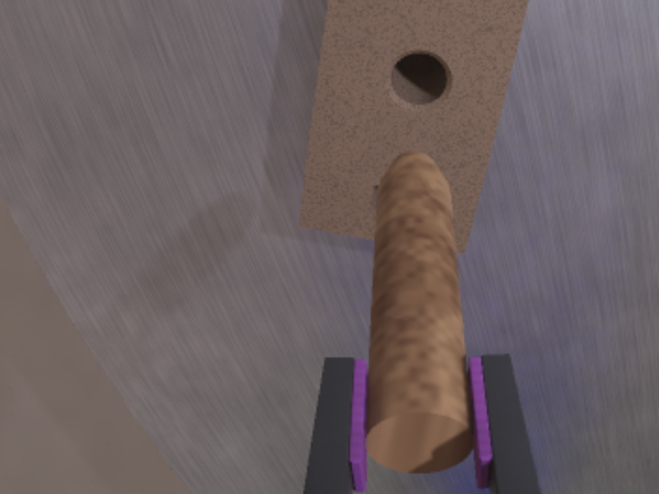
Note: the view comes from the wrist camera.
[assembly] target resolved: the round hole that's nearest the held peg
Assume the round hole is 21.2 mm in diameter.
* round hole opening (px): (418, 81)
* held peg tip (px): (413, 170)
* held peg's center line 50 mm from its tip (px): (415, 288)
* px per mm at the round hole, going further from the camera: 2.5
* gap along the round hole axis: 70 mm
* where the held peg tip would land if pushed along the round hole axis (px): (418, 76)
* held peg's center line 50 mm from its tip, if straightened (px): (407, 279)
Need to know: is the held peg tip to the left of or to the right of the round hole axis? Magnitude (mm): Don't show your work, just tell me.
0 mm
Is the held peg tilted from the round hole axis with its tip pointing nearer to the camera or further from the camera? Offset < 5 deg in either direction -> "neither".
neither
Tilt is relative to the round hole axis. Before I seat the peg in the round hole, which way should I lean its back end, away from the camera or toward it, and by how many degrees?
Toward the camera, by 3 degrees.
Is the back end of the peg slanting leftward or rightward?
It slants rightward.
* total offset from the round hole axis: 2 mm
